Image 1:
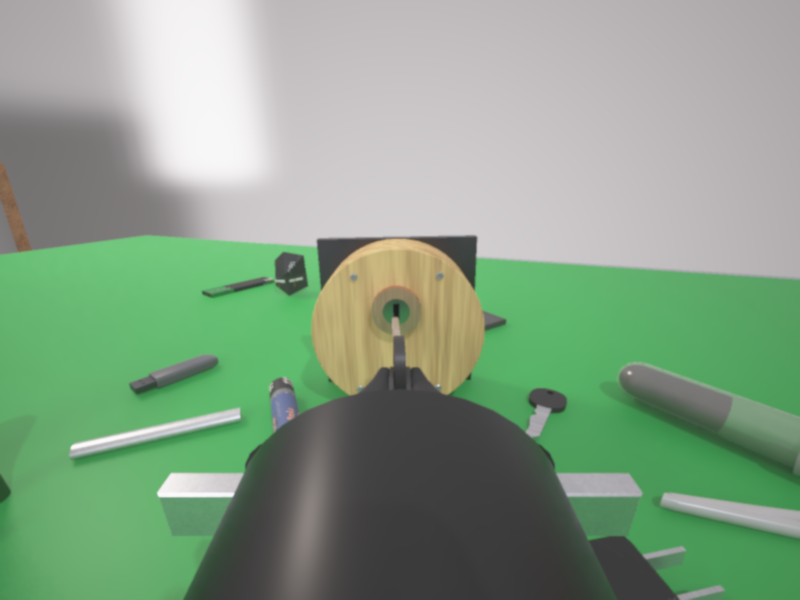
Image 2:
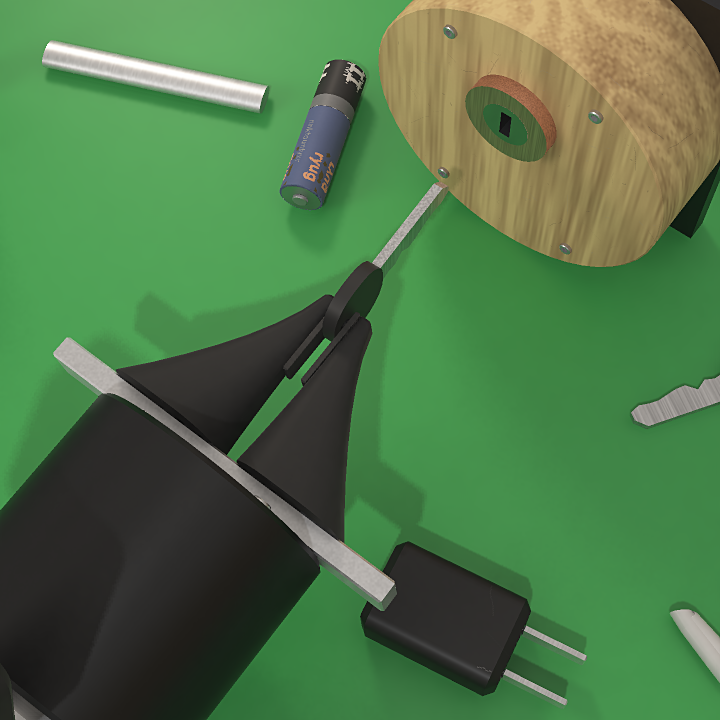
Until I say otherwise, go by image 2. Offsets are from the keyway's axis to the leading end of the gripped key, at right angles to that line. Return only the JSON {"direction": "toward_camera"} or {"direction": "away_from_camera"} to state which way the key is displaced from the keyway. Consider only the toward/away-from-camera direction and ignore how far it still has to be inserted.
{"direction": "toward_camera"}
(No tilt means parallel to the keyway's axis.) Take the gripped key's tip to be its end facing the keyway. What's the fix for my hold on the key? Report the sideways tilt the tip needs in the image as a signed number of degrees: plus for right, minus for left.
3°
